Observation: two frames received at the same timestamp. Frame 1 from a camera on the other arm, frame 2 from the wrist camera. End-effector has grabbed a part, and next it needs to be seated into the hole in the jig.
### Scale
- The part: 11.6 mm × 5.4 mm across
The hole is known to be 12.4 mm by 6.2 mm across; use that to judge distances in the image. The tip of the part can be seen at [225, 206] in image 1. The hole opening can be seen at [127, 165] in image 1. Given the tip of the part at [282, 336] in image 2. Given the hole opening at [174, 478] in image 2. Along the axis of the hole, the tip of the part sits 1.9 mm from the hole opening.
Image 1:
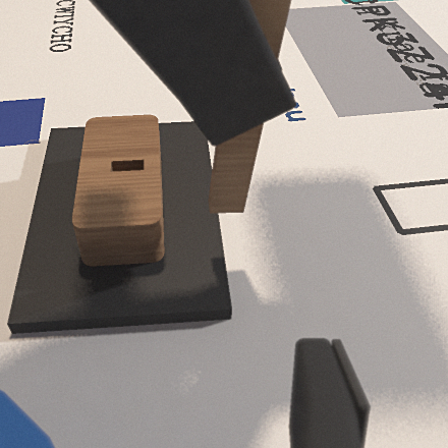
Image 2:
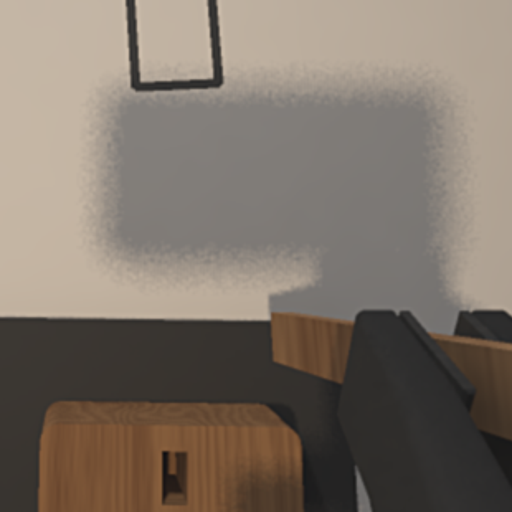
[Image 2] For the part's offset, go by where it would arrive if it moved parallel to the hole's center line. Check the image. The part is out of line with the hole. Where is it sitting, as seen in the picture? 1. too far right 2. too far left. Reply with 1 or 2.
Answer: 1
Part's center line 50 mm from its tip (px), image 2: [420, 368]
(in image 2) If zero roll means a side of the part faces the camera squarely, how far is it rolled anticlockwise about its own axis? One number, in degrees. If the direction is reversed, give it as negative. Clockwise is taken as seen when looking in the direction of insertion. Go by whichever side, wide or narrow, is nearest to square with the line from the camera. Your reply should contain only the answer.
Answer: 13
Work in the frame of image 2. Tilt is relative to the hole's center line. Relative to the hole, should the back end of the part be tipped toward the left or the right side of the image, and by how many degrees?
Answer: Toward the left side, 8 degrees
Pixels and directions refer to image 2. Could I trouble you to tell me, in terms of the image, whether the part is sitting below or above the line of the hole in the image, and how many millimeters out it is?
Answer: Above, 33.8 mm
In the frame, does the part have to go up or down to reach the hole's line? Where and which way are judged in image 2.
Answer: It has to go down in the frame.
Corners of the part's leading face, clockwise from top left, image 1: [208, 200], [241, 199], [243, 212], [209, 213]
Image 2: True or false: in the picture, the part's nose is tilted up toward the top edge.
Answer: False
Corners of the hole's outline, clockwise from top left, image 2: [161, 451], [187, 451], [187, 505], [161, 505]
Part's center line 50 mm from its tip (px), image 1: [246, 90]
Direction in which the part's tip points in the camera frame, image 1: [-0.06, 0.62, 0.78]
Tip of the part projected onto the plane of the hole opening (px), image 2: [279, 334]
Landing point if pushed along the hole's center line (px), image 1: [225, 210]
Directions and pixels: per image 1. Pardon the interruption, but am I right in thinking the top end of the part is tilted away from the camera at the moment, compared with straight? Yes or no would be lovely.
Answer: No
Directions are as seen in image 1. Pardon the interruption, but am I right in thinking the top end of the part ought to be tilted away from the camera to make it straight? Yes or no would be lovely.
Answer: Yes
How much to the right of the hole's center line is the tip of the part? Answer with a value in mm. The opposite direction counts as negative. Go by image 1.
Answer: 34.3
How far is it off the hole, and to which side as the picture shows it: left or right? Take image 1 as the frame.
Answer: 34.3 mm to the right
